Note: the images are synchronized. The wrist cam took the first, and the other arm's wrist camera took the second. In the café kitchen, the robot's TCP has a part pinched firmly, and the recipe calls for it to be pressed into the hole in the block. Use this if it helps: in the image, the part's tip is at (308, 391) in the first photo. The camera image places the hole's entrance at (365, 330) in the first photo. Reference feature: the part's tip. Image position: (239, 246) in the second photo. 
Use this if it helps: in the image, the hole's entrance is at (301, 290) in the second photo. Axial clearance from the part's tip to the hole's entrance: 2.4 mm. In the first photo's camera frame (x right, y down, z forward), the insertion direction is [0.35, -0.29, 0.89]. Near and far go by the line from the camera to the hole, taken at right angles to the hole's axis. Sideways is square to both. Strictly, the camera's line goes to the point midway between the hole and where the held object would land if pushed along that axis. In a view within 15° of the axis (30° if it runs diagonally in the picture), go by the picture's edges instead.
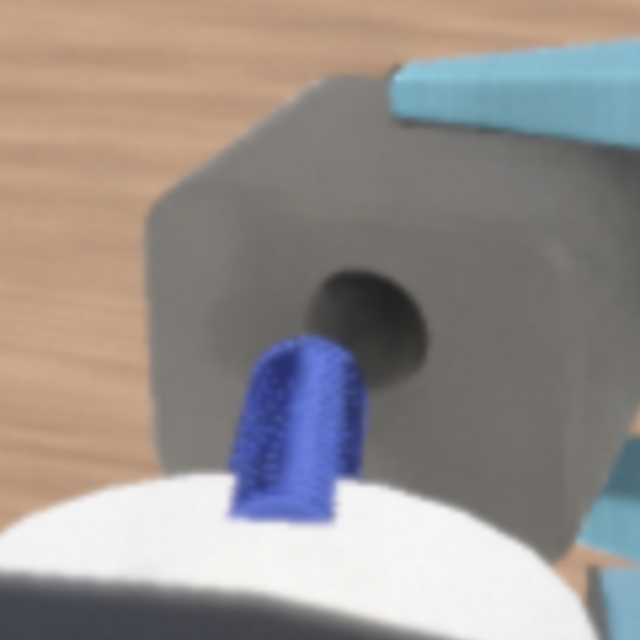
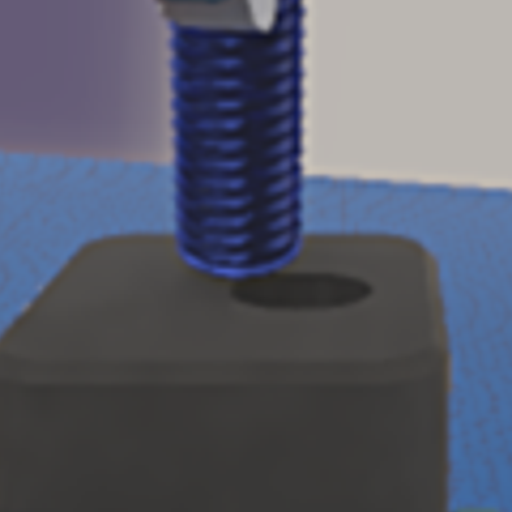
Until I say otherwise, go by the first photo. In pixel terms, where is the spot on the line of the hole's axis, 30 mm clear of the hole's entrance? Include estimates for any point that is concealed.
(204, 516)
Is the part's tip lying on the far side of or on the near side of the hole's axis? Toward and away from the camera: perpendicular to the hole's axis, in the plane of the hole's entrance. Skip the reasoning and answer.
Far side
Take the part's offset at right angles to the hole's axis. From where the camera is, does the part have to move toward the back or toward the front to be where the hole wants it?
front
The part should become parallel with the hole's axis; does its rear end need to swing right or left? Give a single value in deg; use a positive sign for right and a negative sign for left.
-13
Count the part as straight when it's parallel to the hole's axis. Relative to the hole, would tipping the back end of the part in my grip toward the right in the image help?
No
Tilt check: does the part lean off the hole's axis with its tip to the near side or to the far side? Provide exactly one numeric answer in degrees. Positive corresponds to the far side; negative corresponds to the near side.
13
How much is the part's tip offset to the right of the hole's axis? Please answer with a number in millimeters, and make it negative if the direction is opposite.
-0.3
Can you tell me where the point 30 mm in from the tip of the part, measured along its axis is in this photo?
(274, 587)
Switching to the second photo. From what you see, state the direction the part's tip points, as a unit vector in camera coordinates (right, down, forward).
[-0.04, 0.88, 0.48]
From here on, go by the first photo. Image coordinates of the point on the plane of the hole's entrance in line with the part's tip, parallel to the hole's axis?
(319, 378)
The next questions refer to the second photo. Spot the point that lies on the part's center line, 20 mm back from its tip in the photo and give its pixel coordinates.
(237, 6)
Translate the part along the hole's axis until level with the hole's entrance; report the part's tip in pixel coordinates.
(239, 276)
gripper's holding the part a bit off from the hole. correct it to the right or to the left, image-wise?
to the right
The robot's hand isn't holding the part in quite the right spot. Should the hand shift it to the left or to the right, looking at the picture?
It should shift it to the right.
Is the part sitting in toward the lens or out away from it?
out
